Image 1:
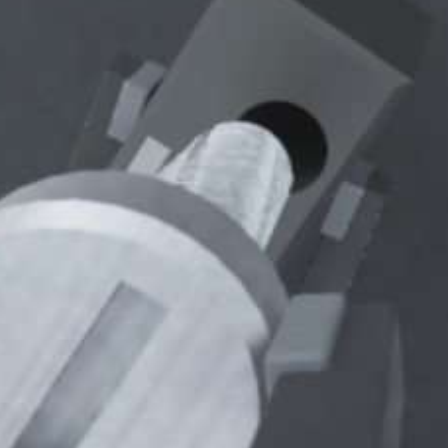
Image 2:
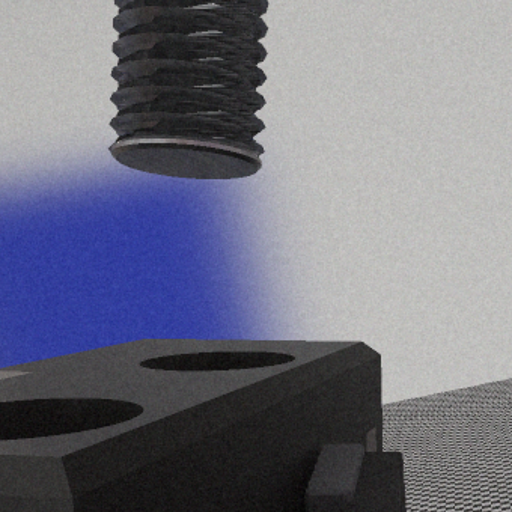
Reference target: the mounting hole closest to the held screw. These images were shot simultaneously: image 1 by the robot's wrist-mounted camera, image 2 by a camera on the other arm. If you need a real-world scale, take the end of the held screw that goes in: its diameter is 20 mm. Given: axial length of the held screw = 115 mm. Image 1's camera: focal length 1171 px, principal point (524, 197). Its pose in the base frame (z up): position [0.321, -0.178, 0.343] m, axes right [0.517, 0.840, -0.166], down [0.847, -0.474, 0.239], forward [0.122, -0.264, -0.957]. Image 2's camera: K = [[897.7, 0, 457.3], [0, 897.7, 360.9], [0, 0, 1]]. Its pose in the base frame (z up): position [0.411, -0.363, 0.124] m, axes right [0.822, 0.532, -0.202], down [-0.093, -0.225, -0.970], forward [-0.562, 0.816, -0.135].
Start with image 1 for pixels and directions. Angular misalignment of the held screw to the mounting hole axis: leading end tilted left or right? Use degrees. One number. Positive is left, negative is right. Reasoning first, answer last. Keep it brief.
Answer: Leading end at (239, 172)
50 mm back along its center line: (193, 236)
If it were straight, that would be at (165, 273)
The difference has a component of 30.3 px right
At about 6.86 px/mm, that's 30.3 / 6.86 = 4.4 mm
Its back end leans asin(4.4 / 50) = 5° that way, so its leading end points left
Answer: +5

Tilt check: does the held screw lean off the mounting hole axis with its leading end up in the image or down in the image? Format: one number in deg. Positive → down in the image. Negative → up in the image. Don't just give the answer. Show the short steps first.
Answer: Leading end at (239, 172)
50 mm back along its center line: (193, 236)
If it were straight, that would be at (165, 273)
The difference has a component of 36.0 px up in the image
At about 6.44 px/mm, that's 36.0 / 6.44 = 5.6 mm
Its back end leans asin(5.6 / 50) = 6° that way, so its leading end points down in the image
Answer: +6

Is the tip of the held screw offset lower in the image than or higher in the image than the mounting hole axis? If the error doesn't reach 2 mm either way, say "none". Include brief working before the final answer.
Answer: Leading end at (239, 172), mounting hole at (279, 148)
Gap along the axis ≈ 26.1 mm
Pushed straight in, it lands at (266, 135)
Its miss has a component of 13.2 px up in the image
Scale that way ≈ 4.65 px/mm
Offset = 13.2 / 4.65 = 2.8 mm
Answer: Higher

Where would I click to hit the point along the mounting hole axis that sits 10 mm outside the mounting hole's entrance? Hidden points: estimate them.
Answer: (270, 162)

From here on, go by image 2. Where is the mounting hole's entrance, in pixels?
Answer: (218, 360)

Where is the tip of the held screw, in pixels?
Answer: (188, 165)

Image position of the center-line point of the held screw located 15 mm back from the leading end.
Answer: (191, 52)

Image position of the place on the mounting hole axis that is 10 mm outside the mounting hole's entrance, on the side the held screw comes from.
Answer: (215, 286)

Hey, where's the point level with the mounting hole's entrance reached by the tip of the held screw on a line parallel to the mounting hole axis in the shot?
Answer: (196, 359)

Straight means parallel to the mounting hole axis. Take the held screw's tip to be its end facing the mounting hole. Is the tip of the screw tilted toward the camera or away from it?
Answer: toward

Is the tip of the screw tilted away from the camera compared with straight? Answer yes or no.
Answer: no

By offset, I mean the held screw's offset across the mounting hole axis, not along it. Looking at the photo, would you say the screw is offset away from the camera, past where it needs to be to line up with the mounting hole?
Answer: Yes

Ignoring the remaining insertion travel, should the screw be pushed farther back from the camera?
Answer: No.
